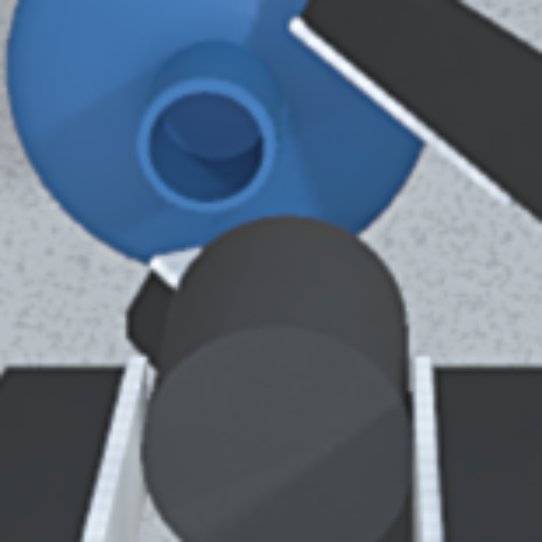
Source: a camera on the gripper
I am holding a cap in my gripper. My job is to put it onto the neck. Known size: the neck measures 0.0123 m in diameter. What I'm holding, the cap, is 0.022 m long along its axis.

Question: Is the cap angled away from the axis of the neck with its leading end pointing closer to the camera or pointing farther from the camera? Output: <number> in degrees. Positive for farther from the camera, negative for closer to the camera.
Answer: +1
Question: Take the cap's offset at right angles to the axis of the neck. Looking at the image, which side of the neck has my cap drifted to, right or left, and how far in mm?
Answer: Right, 8.3 mm
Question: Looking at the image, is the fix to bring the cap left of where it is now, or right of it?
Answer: The fix is to bring it left.
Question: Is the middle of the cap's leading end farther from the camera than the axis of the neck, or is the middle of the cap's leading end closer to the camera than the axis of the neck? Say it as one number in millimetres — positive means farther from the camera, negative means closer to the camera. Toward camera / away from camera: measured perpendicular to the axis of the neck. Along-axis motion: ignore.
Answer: -2.0
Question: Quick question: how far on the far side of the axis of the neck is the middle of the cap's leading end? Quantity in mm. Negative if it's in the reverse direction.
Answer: -2.0
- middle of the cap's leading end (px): [288, 327]
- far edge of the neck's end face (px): [196, 213]
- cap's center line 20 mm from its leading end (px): [278, 444]
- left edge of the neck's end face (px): [136, 136]
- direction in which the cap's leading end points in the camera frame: [0.00, -0.29, 0.96]
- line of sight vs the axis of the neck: 18°
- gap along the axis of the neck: 43.4 mm
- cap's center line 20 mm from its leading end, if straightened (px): [277, 450]
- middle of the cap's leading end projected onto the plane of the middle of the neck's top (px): [305, 140]
